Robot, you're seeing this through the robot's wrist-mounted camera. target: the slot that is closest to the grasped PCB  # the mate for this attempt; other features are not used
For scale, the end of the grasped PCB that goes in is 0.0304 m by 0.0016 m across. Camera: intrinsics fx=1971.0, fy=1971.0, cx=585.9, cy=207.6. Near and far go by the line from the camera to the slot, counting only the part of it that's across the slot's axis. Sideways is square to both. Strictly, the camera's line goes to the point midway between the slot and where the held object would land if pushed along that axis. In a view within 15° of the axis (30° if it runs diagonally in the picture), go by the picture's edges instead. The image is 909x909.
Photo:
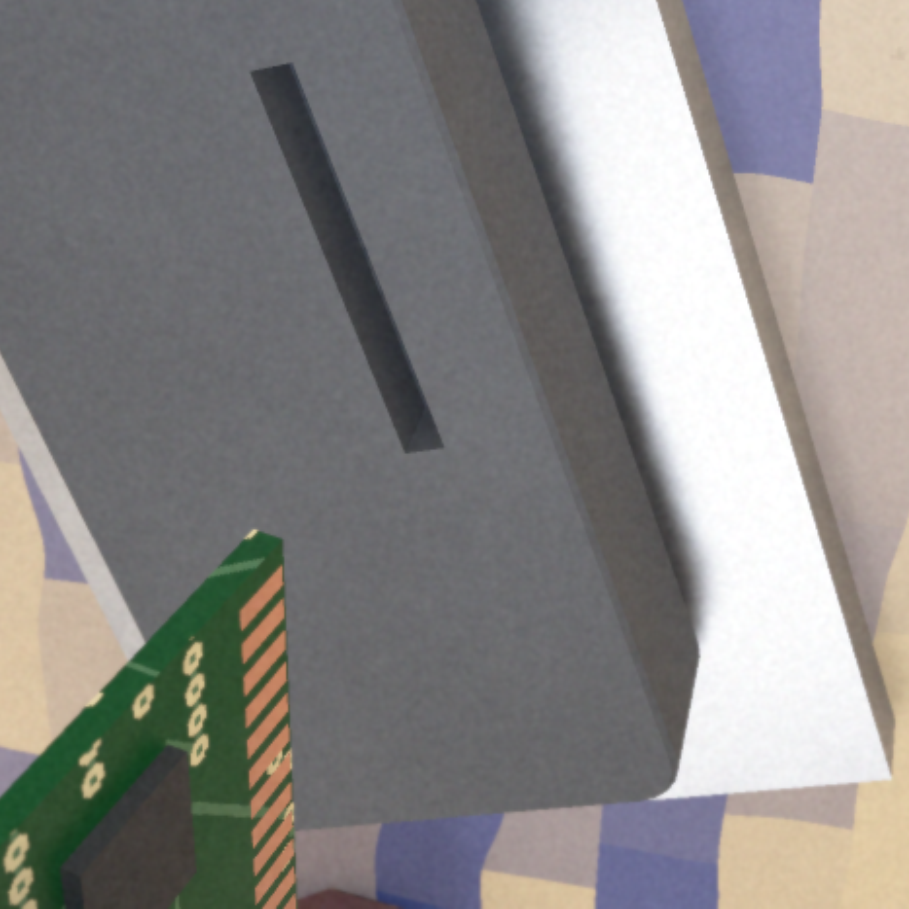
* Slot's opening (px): (351, 268)
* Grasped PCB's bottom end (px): (280, 768)
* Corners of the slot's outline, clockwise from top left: (249, 71), (292, 62), (444, 447), (405, 453)
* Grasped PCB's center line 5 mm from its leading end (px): (226, 836)
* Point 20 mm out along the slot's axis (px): (260, 433)
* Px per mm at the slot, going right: 14.2
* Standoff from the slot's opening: 45.1 mm
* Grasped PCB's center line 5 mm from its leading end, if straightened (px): (248, 843)
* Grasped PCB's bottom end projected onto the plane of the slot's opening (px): (481, 299)
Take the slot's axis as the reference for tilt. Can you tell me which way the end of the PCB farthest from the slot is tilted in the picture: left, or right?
Left
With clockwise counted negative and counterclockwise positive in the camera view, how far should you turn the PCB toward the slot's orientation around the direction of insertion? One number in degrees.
+19.5°
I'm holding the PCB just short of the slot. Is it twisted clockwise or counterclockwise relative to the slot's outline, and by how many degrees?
Clockwise, 19.5 degrees.
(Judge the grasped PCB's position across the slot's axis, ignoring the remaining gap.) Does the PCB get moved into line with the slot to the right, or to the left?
left
